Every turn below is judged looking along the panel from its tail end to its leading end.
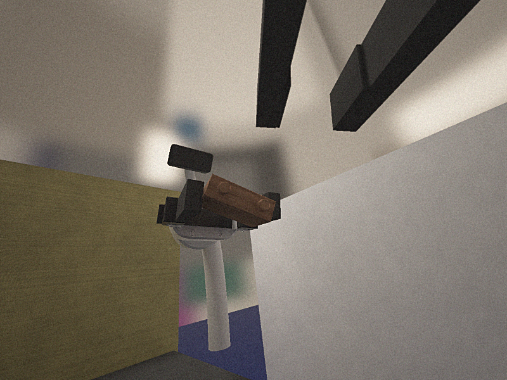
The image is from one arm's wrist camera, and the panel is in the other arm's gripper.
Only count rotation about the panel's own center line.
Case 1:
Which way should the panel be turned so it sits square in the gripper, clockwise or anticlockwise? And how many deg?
16 deg clockwise
